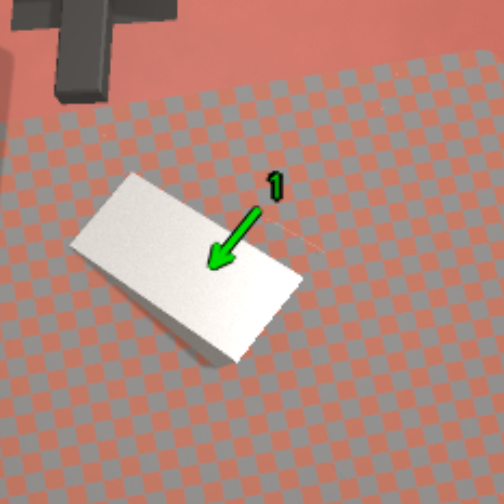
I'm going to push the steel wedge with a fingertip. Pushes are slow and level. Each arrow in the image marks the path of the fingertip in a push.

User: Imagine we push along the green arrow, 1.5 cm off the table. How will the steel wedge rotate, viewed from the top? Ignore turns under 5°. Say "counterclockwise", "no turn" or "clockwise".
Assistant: no turn
